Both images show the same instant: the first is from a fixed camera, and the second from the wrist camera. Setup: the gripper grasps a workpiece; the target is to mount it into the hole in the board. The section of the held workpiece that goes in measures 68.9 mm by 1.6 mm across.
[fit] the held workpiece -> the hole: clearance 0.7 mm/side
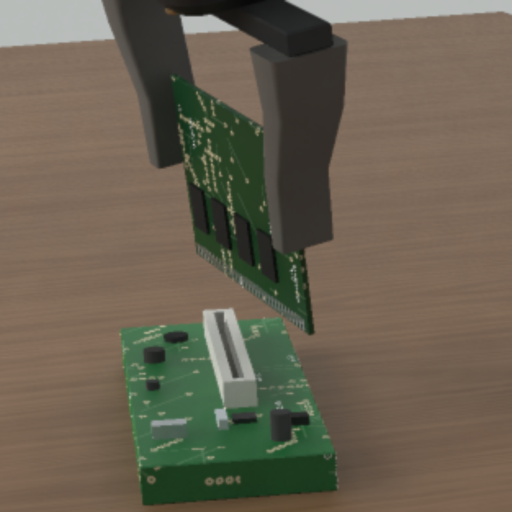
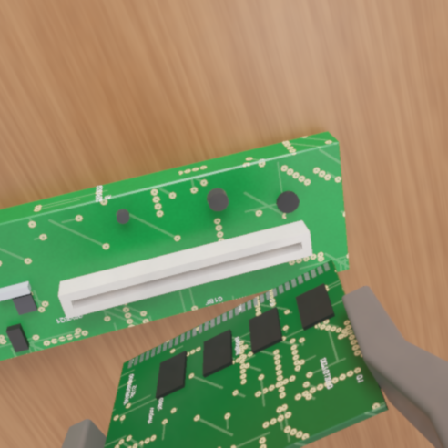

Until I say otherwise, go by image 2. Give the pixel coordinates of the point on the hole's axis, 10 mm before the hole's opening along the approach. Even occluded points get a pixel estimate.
(194, 295)

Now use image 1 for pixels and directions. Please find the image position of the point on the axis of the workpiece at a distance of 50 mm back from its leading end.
(229, 116)

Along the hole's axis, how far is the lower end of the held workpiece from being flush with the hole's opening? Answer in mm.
11.7 mm

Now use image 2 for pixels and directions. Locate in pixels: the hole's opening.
(189, 274)

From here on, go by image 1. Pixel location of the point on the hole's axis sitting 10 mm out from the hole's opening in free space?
(225, 306)

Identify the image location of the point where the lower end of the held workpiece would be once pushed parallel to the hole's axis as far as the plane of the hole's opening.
(256, 334)

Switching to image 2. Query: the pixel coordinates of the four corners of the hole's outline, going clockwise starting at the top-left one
(71, 300), (301, 241), (302, 250), (73, 308)

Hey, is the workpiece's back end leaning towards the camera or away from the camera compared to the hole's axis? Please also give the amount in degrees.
Towards, 5°

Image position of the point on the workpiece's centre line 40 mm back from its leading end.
(226, 426)

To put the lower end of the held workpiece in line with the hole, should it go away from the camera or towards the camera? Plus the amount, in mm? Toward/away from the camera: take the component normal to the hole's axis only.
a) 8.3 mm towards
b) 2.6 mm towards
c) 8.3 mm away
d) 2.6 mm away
a

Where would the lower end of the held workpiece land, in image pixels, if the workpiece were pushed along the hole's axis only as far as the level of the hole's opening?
(217, 290)

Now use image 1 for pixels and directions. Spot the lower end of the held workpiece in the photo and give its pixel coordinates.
(253, 292)

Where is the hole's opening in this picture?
(228, 343)

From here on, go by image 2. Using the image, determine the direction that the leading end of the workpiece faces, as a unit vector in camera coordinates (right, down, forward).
[0.00, -0.37, 0.93]

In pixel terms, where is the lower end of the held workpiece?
(224, 314)

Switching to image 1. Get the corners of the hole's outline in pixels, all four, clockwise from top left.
(213, 312), (223, 311), (244, 377), (232, 378)

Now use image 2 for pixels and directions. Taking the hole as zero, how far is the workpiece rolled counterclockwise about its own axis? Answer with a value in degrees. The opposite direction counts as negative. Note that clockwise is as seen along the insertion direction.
20

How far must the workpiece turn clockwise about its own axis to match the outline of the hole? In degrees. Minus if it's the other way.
20

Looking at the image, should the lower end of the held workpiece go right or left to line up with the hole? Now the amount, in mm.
Left, 6.9 mm

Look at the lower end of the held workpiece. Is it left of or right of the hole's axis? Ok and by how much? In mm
Right, 6.9 mm
